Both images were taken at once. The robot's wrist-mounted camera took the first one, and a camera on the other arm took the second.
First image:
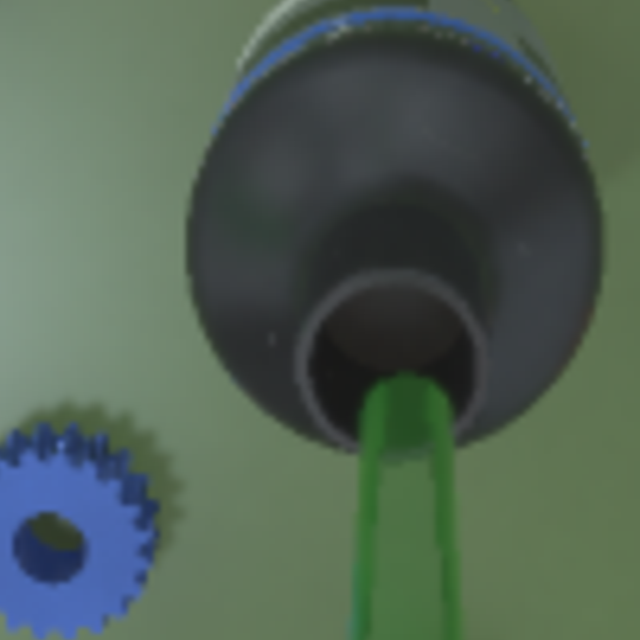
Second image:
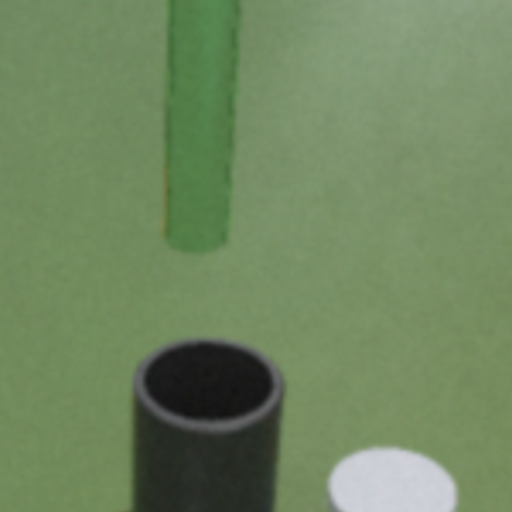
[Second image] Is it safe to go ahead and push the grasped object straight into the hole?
Yes. It's lined up and straight, so slide it straight in.
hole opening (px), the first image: (393,368)
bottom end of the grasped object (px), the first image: (407,418)
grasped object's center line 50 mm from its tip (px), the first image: (406,620)
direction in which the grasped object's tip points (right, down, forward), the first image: [0.00, -0.50, 0.87]
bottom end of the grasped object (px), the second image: (195,235)
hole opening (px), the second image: (208,380)
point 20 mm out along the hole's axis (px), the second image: (213,263)
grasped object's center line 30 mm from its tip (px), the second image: (203,25)
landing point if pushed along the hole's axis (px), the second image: (190,386)
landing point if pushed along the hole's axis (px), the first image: (406,345)
